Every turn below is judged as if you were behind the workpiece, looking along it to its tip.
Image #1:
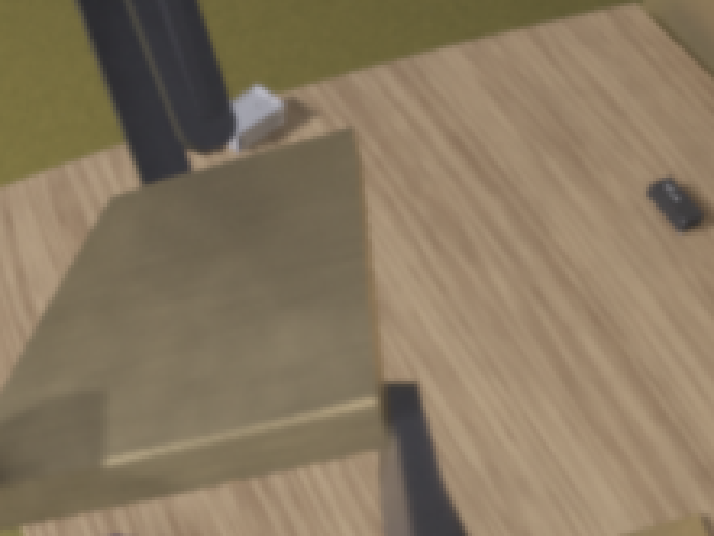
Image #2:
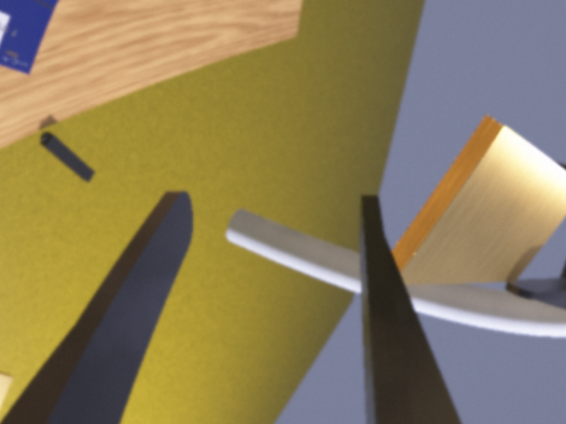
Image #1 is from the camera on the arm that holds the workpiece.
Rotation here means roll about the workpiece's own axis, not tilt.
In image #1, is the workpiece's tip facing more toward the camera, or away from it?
away
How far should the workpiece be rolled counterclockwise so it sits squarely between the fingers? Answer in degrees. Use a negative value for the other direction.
-18
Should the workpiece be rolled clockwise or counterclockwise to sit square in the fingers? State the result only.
clockwise
